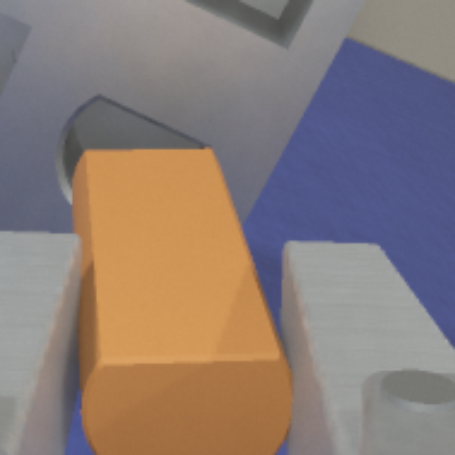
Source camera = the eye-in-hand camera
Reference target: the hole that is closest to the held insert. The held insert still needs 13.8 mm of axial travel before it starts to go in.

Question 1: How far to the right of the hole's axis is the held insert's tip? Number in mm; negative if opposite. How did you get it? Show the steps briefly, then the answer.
Tip at (147, 187), hole at (134, 162)
Gap along the axis ≈ 13.8 mm
Pushed straight in, it lands at (151, 146)
Its miss has a component of 15.6 px to the right
Scale that way ≈ 7.71 px/mm
Offset = 15.6 / 7.71 = 2.0 mm
Answer: 2.0
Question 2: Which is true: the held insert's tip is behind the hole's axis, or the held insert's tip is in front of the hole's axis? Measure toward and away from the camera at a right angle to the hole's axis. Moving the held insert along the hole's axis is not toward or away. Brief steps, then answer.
Tip at (147, 187), hole at (134, 162)
Gap along the axis ≈ 13.8 mm
Pushed straight in, it lands at (151, 146)
Its miss has a component of 17.9 px toward the viewer
Scale that way ≈ 7.24 px/mm
Offset = 17.9 / 7.24 = 2.5 mm
Answer: In front
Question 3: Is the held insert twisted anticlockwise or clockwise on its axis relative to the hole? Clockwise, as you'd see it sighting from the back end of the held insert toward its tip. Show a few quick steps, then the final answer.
Across its tip, its midline runs from (75, 189) to (218, 186)
Matched to the hole, that would run from (81, 161) to (211, 213)
So it's rolled about 24° anticlockwise
Answer: Anticlockwise
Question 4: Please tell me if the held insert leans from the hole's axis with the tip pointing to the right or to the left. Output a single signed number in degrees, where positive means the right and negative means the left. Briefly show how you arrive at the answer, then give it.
Tip at (147, 187)
30 mm back along its center line: (174, 329)
If it were straight, that would be at (133, 313)
The difference has a component of 42.3 px to the right
At about 10.91 px/mm, that's 42.3 / 10.91 = 3.9 mm
Its back end leans asin(3.9 / 30) = 7° that way, so its tip points to the left
Answer: -7
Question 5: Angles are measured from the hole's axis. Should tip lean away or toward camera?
away
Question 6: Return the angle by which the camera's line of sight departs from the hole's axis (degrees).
21°
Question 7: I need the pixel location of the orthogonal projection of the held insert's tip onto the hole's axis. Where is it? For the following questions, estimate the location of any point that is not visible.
(127, 205)
